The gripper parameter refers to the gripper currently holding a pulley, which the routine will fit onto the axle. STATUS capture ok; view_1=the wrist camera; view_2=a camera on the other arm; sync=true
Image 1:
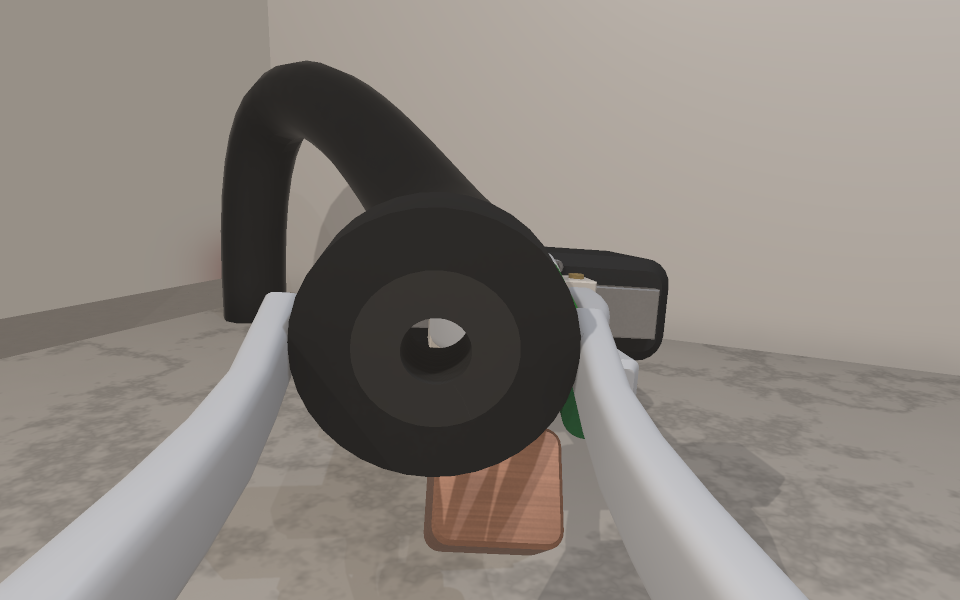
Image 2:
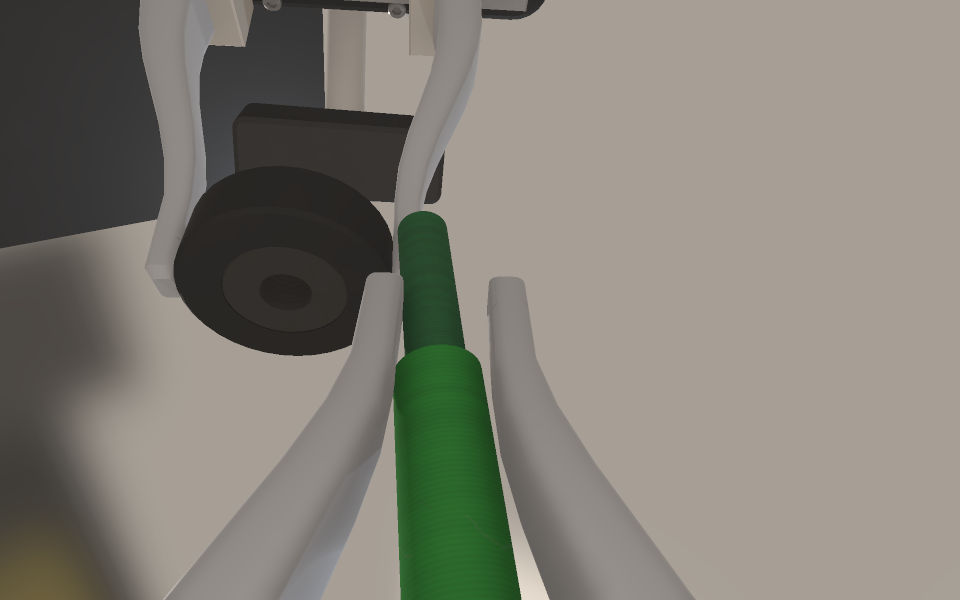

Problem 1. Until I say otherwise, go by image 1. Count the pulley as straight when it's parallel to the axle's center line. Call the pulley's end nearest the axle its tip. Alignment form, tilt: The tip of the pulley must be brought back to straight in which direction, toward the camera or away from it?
The tip must be brought back 4° away from the camera.
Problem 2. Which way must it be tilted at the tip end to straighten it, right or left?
right
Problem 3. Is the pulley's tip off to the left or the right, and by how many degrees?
The left, 3°
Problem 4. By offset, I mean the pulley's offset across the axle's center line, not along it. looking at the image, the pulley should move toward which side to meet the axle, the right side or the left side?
the right side
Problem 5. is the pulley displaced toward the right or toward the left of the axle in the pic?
toward the left
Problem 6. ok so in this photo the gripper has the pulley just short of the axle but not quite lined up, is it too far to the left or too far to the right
too far to the left
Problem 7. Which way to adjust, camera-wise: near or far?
Far.
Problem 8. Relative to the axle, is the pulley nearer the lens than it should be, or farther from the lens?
Nearer
